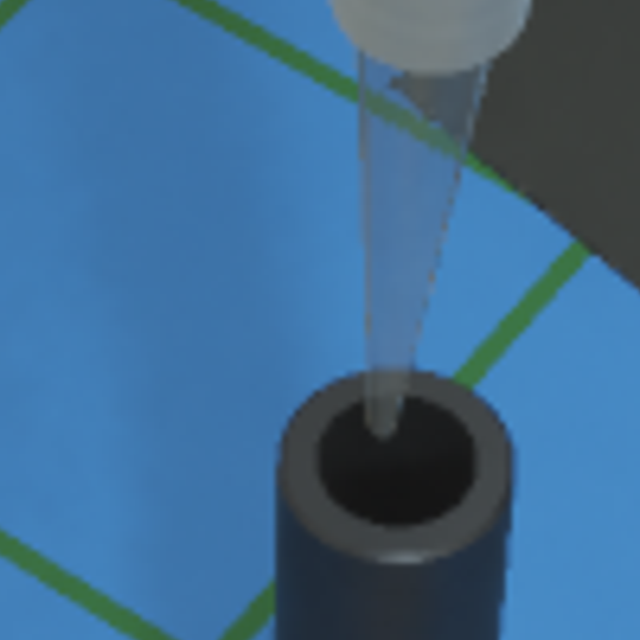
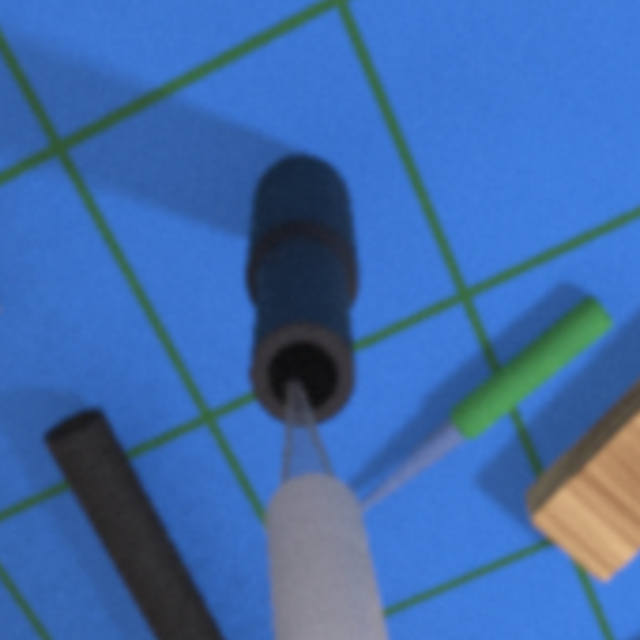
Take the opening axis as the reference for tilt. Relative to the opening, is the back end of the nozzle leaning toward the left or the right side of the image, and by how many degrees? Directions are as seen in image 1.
Toward the right side, 2 degrees

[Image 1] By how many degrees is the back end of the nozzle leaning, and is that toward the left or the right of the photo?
2°, toward the right.

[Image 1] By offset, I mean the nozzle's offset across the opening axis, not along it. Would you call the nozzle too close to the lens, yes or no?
No

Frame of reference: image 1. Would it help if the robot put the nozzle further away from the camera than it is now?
No

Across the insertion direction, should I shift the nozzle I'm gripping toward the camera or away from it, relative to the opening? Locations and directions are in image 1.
I should shift it toward the camera.

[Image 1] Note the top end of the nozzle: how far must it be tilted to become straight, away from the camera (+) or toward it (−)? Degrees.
3°

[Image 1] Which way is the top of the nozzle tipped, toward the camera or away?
toward

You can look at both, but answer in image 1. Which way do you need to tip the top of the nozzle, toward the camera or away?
away

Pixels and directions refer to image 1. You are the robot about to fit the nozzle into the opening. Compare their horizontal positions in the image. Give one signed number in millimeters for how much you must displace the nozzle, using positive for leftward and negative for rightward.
-1.0 mm

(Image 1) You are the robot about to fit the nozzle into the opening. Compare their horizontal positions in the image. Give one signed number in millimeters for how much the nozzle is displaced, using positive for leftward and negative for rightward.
+1.0 mm
